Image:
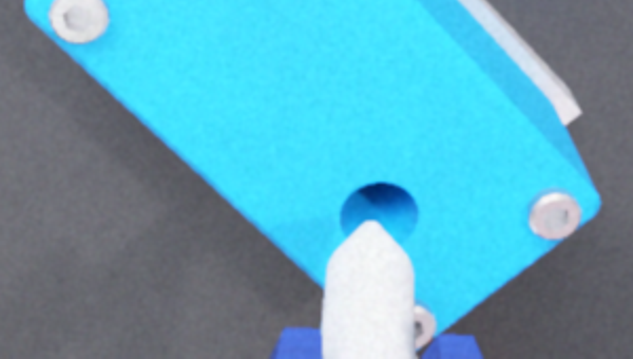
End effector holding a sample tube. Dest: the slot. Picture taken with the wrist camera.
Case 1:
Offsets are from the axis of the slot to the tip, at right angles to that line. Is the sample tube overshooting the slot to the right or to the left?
left
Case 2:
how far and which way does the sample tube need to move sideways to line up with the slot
1.2 mm right
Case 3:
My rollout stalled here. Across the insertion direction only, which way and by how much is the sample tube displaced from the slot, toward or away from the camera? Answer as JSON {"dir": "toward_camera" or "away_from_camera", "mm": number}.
{"dir": "toward_camera", "mm": 4.8}
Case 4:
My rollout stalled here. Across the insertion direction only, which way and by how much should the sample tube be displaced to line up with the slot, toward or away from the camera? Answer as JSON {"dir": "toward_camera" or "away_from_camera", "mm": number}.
{"dir": "away_from_camera", "mm": 4.8}
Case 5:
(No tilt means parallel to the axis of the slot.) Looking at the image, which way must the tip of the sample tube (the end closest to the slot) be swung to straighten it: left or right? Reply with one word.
left
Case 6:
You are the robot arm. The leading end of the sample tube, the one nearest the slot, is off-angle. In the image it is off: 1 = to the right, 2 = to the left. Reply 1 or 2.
1
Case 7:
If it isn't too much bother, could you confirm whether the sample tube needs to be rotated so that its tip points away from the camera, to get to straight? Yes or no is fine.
No
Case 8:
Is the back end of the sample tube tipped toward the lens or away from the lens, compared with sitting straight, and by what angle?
Toward the lens, 3.5°
